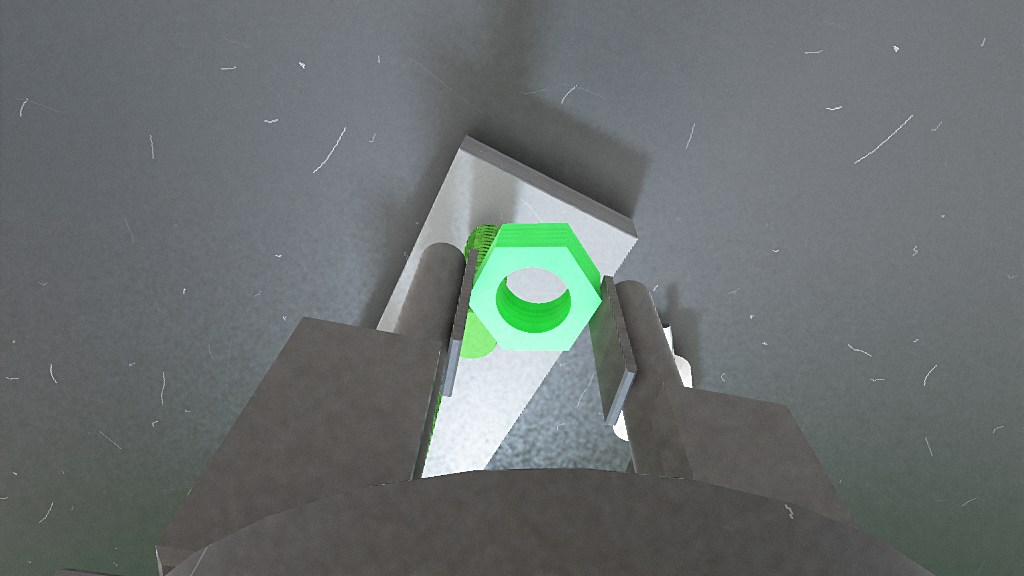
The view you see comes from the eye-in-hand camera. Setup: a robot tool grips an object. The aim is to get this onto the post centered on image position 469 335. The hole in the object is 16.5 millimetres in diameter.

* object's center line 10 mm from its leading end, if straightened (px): x=536, y=293
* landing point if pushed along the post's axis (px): x=537, y=266
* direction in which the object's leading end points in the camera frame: [0.09, -0.47, 0.88]
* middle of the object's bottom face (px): x=537, y=273
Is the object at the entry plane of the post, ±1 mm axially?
no
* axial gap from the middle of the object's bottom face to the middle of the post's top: 3.7 mm
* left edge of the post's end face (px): x=441, y=331
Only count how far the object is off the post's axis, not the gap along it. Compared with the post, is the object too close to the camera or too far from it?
Too close
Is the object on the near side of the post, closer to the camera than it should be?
Yes
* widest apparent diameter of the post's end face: 55 px
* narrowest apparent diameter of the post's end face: 45 px
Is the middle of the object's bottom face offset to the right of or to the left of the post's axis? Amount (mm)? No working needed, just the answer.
right, 14.5 mm
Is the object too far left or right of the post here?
right
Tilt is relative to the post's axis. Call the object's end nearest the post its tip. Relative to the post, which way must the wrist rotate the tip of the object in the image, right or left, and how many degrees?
Left, 3 degrees
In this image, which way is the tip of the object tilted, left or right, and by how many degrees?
Right, 3 degrees
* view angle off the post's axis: 35°
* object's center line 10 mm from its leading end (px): x=534, y=293
